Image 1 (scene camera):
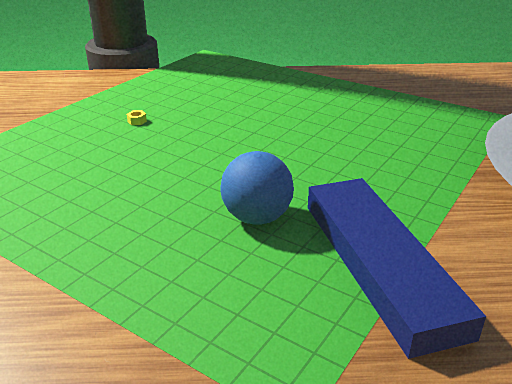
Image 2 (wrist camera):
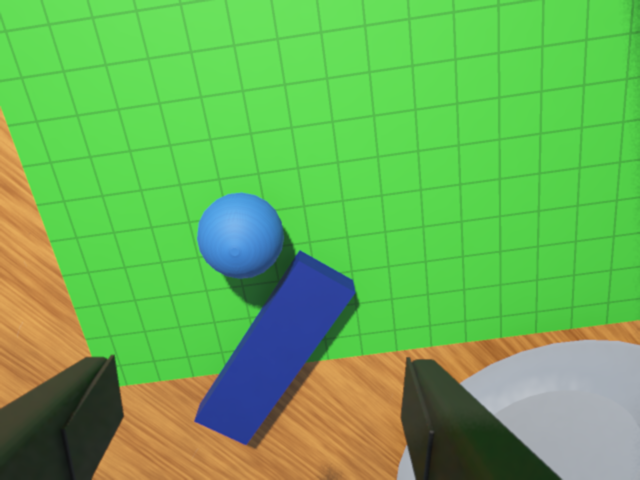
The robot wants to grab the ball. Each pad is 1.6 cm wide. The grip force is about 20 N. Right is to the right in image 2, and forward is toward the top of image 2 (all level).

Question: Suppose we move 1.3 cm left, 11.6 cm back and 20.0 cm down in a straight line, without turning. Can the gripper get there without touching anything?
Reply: No.
